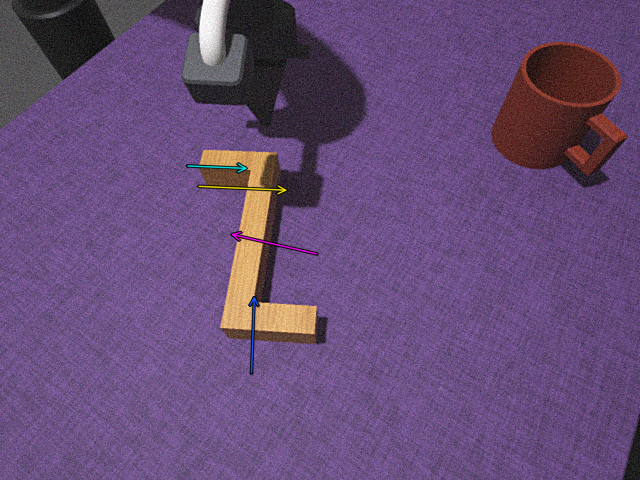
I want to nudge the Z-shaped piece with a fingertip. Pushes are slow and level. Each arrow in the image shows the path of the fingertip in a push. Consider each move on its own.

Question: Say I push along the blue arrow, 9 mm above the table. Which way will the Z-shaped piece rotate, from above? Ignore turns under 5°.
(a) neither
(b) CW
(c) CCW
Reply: a

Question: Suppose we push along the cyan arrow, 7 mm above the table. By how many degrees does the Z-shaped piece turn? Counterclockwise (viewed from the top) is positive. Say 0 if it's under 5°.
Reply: -18

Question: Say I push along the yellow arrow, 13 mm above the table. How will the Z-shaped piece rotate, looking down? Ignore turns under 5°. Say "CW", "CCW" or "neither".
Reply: CW
